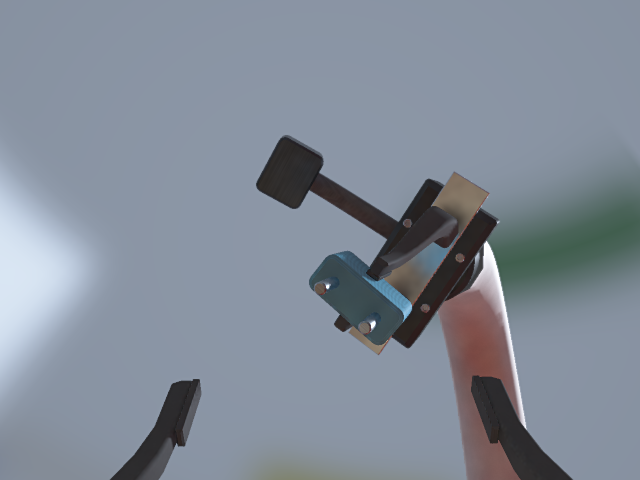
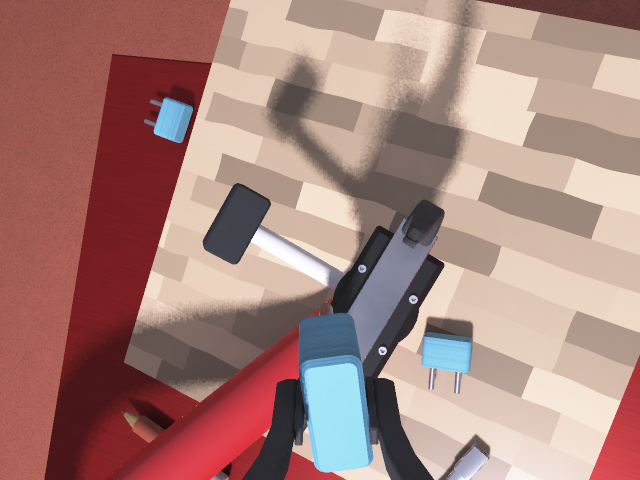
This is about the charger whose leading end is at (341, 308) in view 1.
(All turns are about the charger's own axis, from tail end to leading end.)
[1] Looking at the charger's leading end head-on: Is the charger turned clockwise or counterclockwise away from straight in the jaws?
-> Clockwise
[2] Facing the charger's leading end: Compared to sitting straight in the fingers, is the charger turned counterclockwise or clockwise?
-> Clockwise
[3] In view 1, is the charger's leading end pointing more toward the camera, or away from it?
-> Toward
